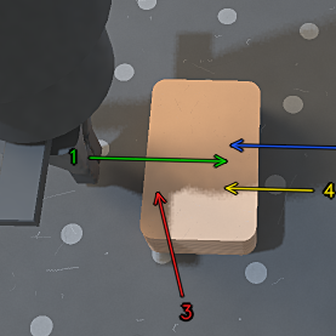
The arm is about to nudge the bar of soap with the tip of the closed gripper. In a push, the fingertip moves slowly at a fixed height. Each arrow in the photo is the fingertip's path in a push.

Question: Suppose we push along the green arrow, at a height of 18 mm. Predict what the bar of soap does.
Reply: It slides along with almost no turn.
